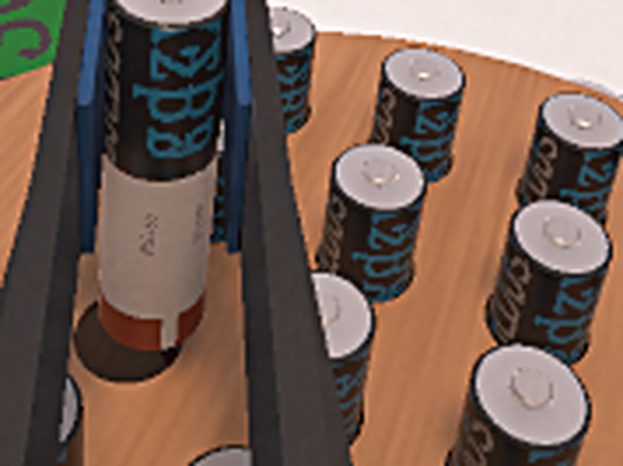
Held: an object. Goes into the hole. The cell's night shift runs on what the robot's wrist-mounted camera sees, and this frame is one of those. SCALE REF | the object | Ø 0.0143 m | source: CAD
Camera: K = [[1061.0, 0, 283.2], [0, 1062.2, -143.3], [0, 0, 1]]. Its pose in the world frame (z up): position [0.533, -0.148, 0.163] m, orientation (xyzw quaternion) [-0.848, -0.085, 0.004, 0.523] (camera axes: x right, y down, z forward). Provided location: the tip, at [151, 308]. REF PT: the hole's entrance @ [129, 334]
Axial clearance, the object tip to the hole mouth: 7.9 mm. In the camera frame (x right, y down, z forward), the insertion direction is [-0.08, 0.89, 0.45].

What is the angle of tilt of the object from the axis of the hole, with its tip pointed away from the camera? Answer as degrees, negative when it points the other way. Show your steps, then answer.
If it were straight, the object would be seen about 40° from end-on
It's seen about 42° from end-on
Its rear end leans 42 - 40 = 2° away from the camera, so its tip points towards the camera
Answer: -2
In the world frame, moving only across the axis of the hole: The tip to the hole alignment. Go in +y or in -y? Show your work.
Move right ≈ -2.8 mm, along [0.97, 0.24, 0.00]
Move away from the camera ≈ 2.3 mm, along [-0.24, 0.97, 0.00]
y: -2.8 × 0.24 + 2.3 × 0.97 = 1.6 mm
Answer: +y
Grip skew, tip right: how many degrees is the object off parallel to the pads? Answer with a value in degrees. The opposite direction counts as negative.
-2
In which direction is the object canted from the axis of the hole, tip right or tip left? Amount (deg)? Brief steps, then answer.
Tip at [151, 308]
30 mm back along its center line: [162, 130]
If it were straight, that would be at [157, 138]
The difference has a component of 4.9 px right
At about 8.18 px/mm, that's 4.9 / 8.18 = 0.6 mm
Its rear end leans asin(0.6 / 30) = 1° that way, so its tip points left
Answer: 1 deg left
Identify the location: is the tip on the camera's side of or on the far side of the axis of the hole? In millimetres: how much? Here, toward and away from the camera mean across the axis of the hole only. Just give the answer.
2.3 mm to the camera's side
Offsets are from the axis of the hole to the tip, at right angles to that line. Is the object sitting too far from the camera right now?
No
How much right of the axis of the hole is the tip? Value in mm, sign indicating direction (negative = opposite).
2.8
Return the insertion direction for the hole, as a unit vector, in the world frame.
[0.00, 0.00, -1.00]
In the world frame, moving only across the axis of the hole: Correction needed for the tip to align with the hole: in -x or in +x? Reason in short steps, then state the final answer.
Move right ≈ -2.8 mm, along [0.97, 0.24, 0.00]
Move away from the camera ≈ 2.3 mm, along [-0.24, 0.97, 0.00]
x: -2.8 × 0.97 + 2.3 × -0.24 = -3.3 mm
Answer: -x
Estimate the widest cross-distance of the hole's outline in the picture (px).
111
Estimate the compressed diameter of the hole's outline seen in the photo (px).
93
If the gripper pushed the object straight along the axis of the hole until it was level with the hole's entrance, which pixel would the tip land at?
[149, 348]
